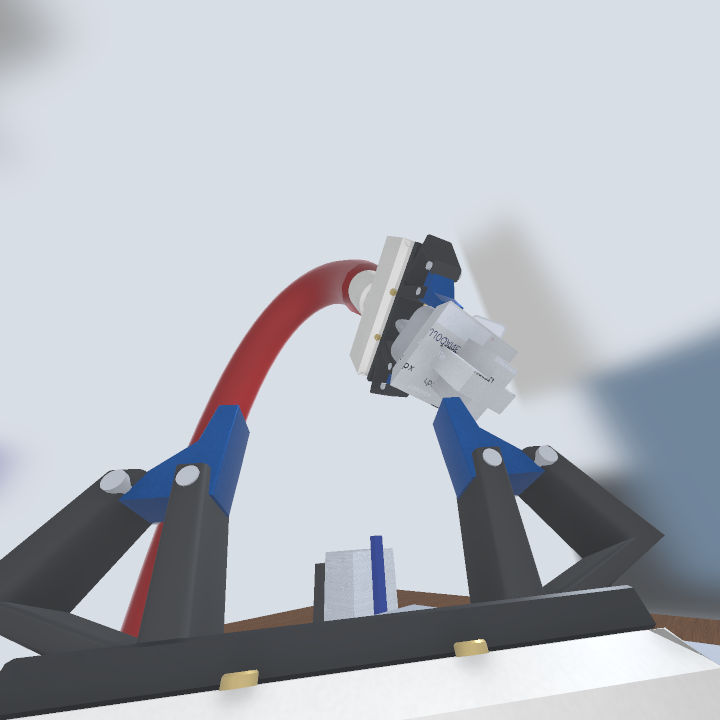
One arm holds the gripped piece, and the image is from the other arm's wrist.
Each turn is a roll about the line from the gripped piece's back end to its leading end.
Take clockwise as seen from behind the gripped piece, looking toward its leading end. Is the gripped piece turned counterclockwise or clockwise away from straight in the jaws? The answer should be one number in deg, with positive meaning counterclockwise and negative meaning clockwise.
16
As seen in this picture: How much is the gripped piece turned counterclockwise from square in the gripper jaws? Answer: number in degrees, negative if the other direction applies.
-16
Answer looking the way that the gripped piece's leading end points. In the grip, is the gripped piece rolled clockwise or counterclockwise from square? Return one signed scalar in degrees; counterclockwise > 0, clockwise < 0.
16
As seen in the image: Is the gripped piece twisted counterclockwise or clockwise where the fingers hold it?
Clockwise
